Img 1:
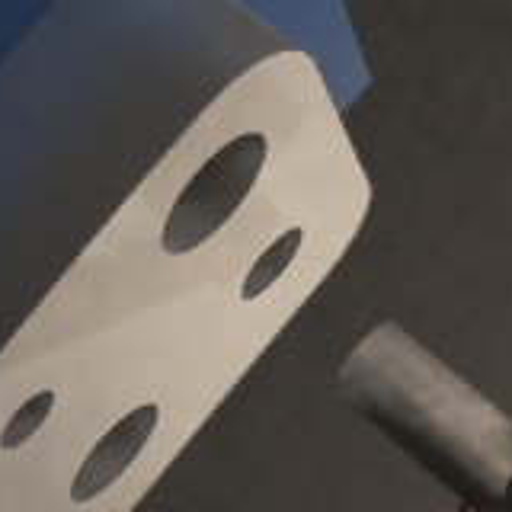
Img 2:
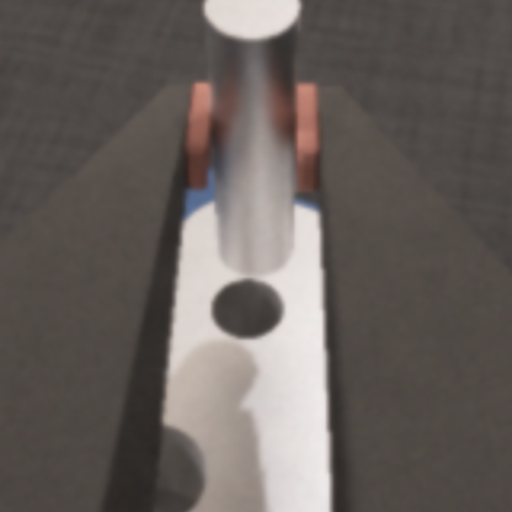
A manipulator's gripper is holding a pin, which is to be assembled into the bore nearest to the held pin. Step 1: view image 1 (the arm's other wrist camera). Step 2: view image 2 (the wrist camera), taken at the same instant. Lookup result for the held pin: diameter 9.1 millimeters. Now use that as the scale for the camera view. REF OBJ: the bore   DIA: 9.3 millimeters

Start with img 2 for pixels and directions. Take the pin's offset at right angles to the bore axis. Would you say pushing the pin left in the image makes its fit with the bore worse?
No

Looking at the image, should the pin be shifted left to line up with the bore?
Yes

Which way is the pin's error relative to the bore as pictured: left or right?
Right

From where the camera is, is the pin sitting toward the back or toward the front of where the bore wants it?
front

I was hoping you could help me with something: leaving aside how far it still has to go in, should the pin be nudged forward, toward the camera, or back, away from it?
back

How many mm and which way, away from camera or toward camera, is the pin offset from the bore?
1.2 mm toward the camera.

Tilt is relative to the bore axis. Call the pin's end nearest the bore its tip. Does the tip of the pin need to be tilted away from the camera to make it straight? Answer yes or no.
no

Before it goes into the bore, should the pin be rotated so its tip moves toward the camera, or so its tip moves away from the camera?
It should be rotated so its tip moves toward the camera.

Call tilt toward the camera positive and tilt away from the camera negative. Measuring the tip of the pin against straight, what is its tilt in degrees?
-3°
